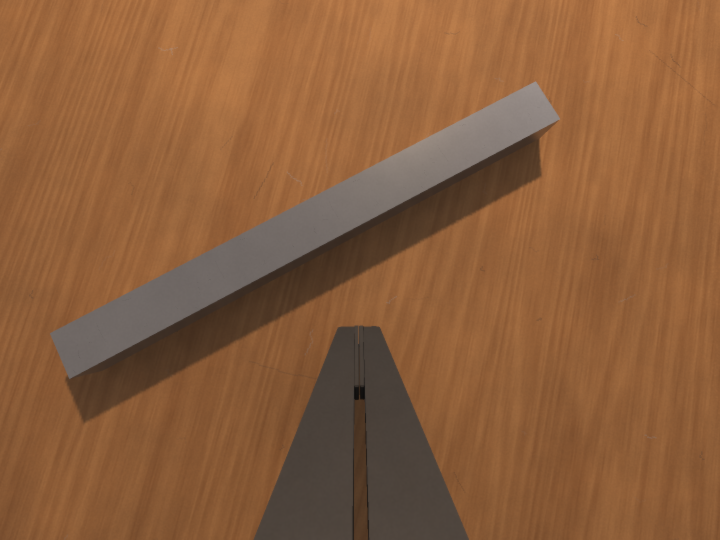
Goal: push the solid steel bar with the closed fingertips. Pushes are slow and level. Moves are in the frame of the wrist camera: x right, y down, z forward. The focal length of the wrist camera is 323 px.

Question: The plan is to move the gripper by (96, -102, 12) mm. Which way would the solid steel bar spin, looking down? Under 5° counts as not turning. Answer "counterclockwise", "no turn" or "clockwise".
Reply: no turn

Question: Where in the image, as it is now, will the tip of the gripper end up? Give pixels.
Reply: (562, 110)
